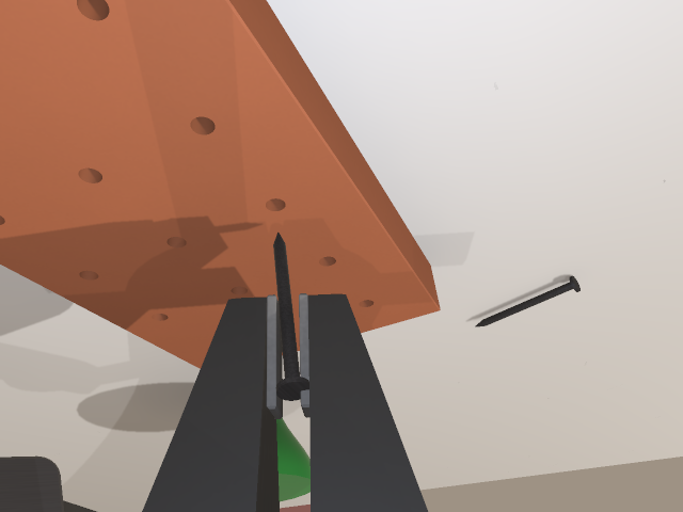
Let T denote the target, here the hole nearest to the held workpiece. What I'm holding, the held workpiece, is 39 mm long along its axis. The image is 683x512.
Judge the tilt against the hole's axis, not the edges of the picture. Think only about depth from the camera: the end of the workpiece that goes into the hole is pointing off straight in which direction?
Away from the camera
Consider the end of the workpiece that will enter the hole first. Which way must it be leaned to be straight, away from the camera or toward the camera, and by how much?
Toward the camera, 11.5°
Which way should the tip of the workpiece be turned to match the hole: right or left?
Right
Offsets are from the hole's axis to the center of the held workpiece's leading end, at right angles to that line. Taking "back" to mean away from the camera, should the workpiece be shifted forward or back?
forward
